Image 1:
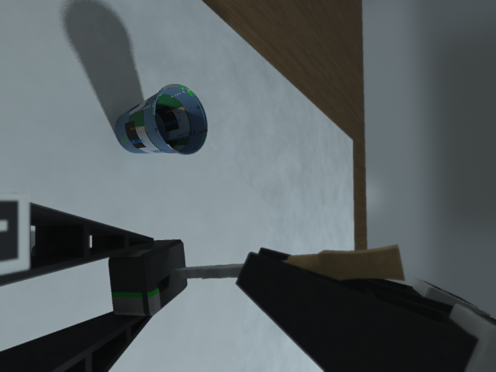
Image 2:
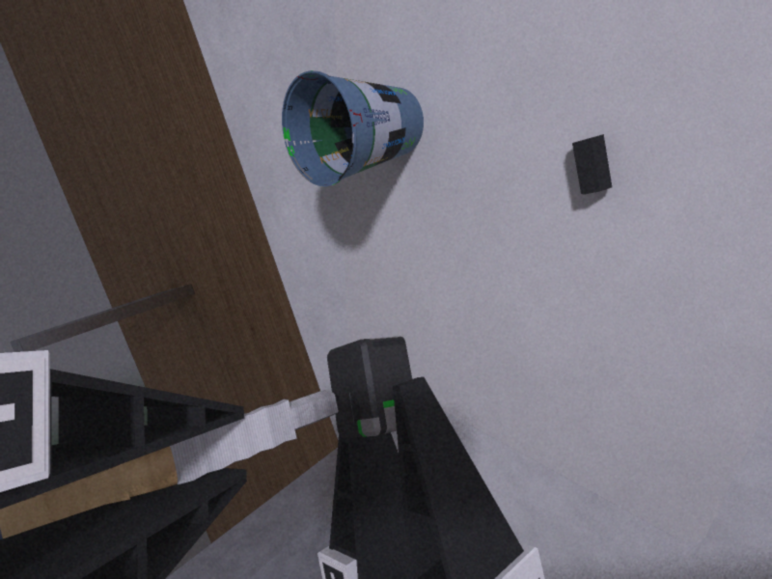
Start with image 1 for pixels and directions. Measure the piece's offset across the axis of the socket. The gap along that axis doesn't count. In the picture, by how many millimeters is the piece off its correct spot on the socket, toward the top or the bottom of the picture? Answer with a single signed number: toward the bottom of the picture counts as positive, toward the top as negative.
-3.8 mm

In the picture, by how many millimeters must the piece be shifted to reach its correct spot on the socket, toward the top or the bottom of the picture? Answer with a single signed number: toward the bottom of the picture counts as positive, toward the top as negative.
+3.8 mm

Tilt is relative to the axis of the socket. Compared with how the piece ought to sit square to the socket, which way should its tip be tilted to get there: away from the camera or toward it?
Toward it

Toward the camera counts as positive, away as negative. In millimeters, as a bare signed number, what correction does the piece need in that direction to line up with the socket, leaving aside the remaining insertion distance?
1.3

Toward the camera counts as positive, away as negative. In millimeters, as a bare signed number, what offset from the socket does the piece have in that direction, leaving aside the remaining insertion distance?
-1.3

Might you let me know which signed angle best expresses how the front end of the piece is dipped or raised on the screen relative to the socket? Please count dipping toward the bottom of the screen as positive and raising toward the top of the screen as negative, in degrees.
+2°

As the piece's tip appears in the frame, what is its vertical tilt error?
Tip tilted down

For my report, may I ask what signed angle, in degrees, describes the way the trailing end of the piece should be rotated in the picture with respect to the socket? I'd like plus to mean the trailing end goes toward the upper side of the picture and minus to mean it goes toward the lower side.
-2°

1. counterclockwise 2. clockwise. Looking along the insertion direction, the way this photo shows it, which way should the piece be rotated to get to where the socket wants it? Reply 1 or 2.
1
